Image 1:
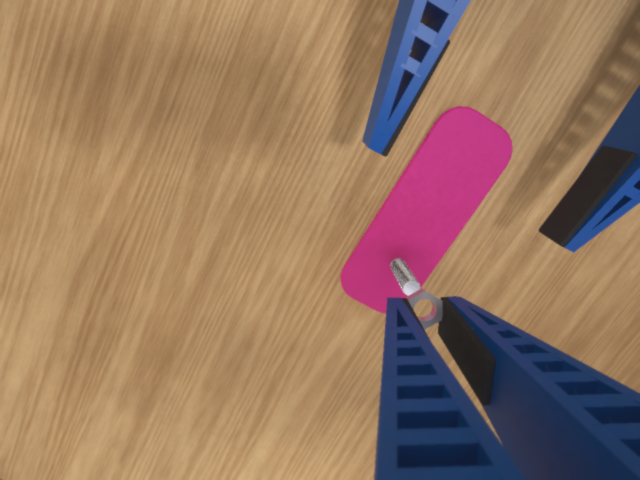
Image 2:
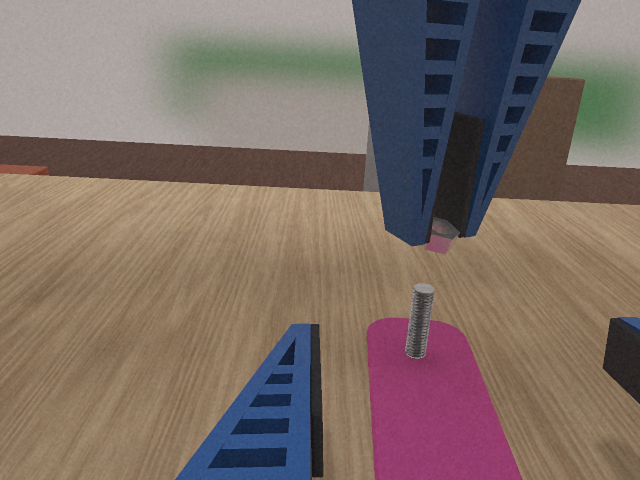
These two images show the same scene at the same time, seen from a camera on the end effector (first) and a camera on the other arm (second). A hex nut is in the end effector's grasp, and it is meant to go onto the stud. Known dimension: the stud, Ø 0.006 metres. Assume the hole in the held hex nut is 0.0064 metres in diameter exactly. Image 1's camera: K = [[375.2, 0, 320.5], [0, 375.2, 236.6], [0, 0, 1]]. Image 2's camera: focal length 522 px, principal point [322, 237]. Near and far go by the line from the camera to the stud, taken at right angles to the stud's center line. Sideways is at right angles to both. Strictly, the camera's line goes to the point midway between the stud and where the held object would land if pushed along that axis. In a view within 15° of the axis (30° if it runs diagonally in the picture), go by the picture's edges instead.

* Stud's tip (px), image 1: [411, 288]
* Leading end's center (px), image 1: [421, 306]
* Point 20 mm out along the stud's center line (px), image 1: [429, 318]
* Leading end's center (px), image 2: [432, 242]
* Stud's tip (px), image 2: [424, 287]
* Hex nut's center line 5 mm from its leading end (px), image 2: [439, 227]
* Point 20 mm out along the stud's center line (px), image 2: [433, 219]
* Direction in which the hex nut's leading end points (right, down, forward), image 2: [-0.24, 0.81, 0.53]
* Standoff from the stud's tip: 13 mm
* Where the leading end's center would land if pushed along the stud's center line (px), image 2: [426, 288]
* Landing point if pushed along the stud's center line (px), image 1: [410, 287]
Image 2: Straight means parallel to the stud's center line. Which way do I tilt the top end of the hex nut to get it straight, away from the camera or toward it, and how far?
Away from the camera, 9 degrees
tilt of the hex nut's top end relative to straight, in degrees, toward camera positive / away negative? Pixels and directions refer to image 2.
+9°
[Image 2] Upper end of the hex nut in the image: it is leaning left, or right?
right
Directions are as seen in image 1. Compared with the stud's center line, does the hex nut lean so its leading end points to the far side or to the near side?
Far side
